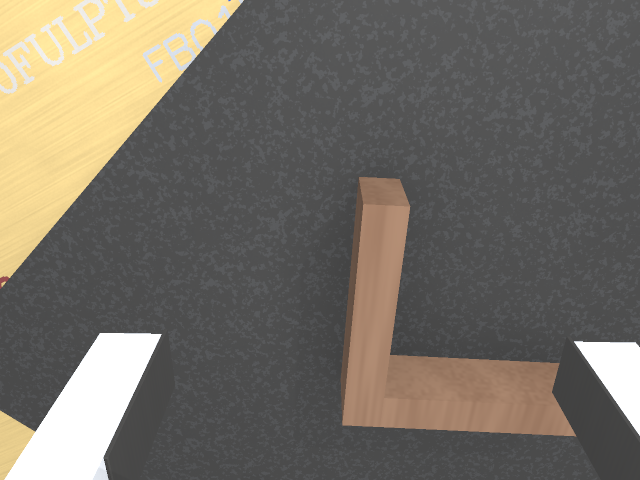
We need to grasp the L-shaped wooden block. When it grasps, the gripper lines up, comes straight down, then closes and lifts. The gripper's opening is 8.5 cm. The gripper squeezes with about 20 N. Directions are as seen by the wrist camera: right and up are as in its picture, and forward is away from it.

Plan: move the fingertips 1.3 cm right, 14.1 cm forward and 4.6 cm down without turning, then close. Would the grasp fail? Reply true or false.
true

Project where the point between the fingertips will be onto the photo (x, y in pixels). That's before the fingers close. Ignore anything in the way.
[367, 389]
